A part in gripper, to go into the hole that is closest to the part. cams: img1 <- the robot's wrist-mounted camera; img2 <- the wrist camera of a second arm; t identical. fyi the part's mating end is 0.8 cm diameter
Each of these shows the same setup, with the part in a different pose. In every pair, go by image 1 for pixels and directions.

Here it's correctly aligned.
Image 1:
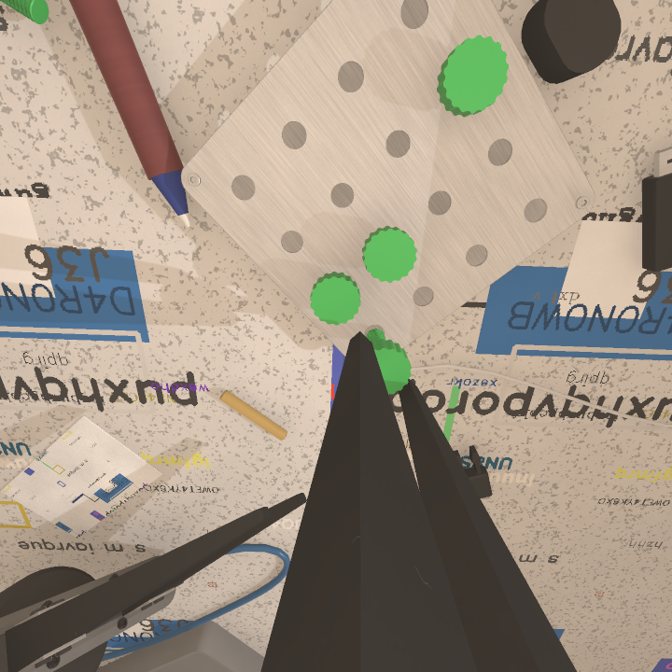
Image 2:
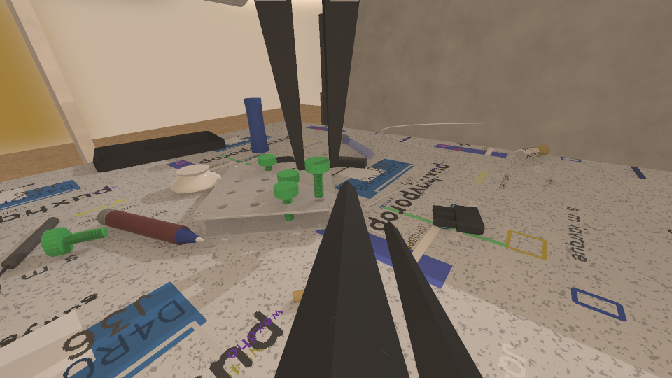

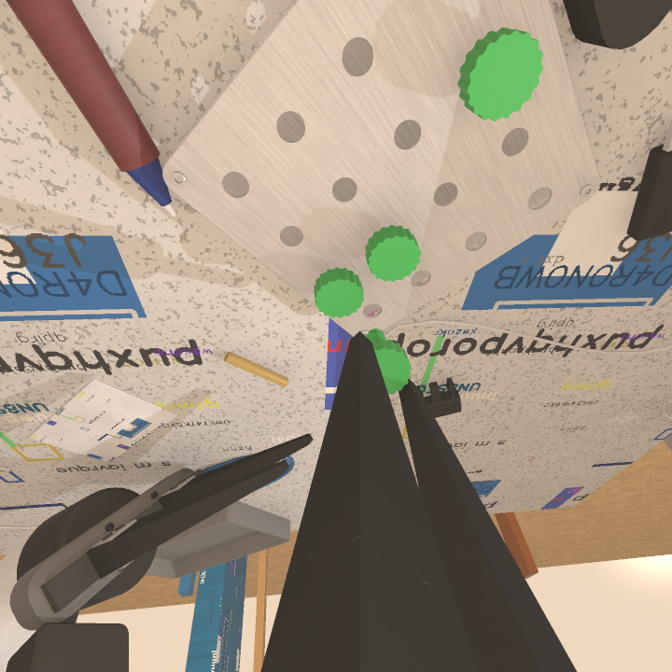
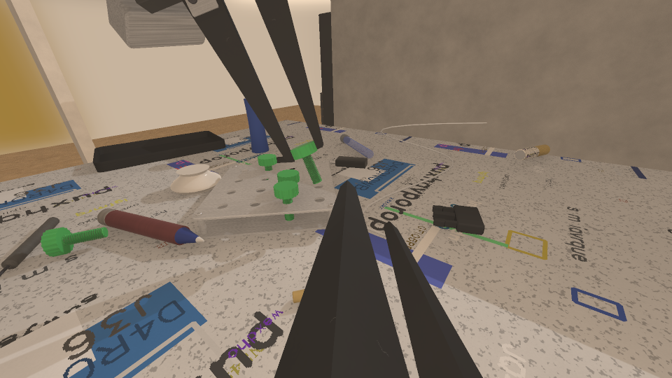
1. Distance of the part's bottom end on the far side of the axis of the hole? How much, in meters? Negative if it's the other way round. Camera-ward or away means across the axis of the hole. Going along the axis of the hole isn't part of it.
0.0000
